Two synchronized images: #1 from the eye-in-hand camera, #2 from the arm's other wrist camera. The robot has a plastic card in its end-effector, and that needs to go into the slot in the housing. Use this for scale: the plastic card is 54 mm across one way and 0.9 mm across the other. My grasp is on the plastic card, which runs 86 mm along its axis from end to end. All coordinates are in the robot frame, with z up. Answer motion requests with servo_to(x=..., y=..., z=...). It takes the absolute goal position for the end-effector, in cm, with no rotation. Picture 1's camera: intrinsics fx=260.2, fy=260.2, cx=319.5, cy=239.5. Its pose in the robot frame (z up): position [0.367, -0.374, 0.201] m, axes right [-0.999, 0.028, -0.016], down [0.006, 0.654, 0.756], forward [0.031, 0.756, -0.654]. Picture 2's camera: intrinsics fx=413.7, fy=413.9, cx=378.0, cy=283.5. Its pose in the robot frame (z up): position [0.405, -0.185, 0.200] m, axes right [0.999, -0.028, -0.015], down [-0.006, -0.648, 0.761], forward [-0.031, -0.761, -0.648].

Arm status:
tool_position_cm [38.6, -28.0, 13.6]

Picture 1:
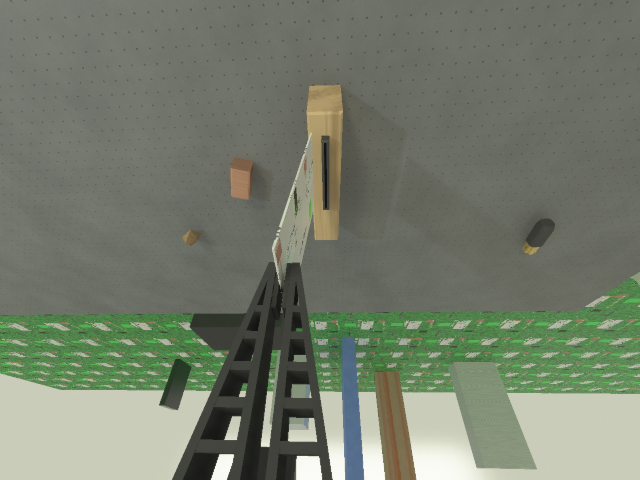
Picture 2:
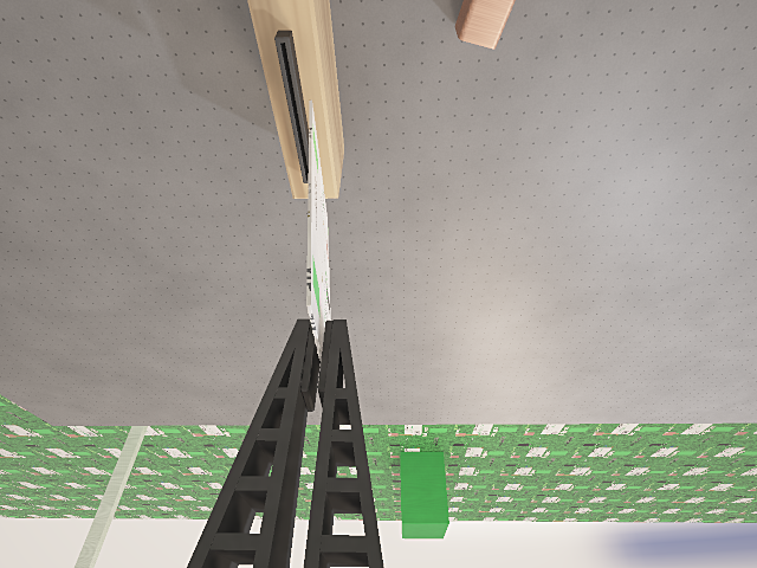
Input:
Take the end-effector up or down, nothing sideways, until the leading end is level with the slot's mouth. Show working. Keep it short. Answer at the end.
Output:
Now at [38.6, -28.0, 13.6]
Move by [0.0, 0.0, -1.2]
x: 38.6 + 0.0 = 38.6
y: -28.0 + 0.0 = -28.0
z: 13.6 - 1.2 = 12.4
Answer: servo_to(x=38.6, y=-28.0, z=12.4)
